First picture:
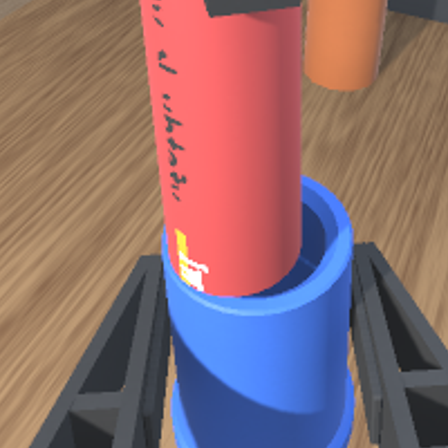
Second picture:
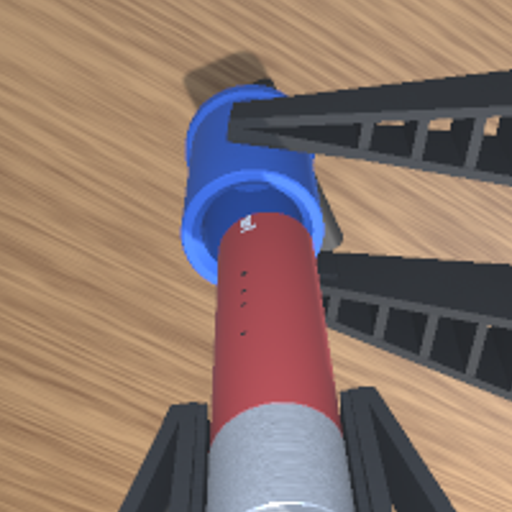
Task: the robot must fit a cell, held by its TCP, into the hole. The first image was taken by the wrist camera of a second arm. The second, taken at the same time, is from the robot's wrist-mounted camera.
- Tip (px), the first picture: (235, 243)
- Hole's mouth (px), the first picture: (257, 230)
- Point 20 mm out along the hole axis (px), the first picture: (253, 117)
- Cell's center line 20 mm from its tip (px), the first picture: (229, 127)
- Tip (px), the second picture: (266, 252)
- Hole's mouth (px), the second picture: (253, 234)
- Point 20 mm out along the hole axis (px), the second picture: (254, 298)
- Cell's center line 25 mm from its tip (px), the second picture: (271, 338)
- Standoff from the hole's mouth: 0.0010 m
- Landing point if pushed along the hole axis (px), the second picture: (266, 249)
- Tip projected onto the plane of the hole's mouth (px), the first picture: (235, 248)
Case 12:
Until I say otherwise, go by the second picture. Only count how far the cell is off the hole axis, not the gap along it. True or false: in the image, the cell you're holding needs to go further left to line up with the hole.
True
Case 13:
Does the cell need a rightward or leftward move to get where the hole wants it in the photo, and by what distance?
Leftward, 2.4 mm
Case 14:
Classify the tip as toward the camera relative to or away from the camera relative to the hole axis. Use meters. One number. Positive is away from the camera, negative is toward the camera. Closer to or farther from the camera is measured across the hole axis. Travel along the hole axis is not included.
+0.0036
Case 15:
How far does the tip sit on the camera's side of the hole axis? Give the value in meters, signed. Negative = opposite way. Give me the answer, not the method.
-0.0036
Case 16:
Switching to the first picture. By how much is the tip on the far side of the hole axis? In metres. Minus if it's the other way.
-0.0029
